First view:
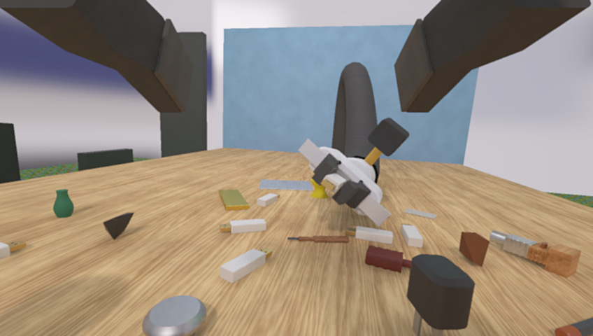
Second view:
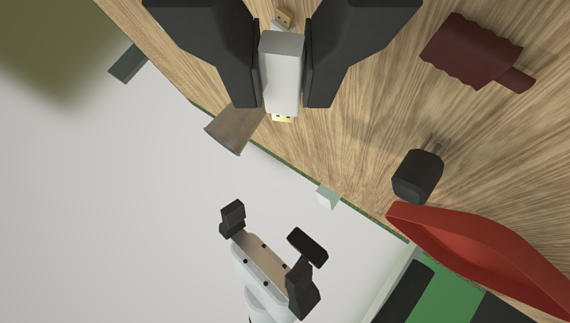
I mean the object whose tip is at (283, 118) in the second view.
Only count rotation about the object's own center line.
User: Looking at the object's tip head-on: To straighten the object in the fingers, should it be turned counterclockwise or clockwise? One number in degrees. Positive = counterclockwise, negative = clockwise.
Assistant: -9
